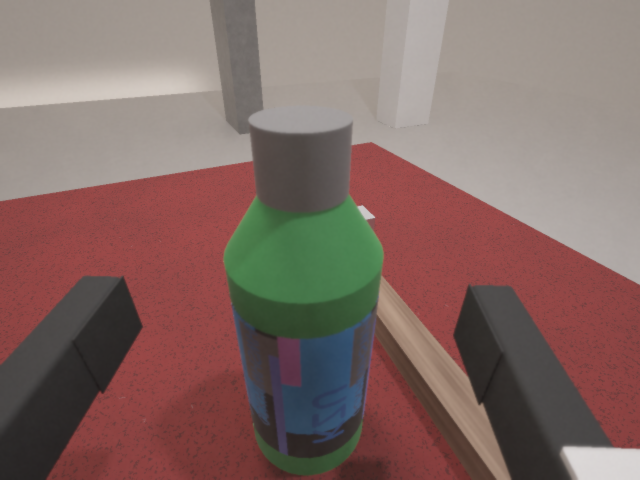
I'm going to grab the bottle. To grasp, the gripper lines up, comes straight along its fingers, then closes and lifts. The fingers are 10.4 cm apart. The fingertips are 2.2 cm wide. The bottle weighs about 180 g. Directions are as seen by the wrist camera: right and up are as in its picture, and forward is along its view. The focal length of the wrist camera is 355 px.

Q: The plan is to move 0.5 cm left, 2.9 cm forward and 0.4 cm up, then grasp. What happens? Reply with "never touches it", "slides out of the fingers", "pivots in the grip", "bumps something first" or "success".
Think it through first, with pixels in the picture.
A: Open fingertips: (158, 279) and (418, 285)
Their height above the table: 7.6 cm
Way in: clear.
The fingers overlap it by 3.7 cm from their tips.
Width at the pads: 5.2 cm
Once gripped, the pads press on it head-on.
Weight: about 180 g
Center of mass: (306, 330)
The pads can hold that.
Answer: success
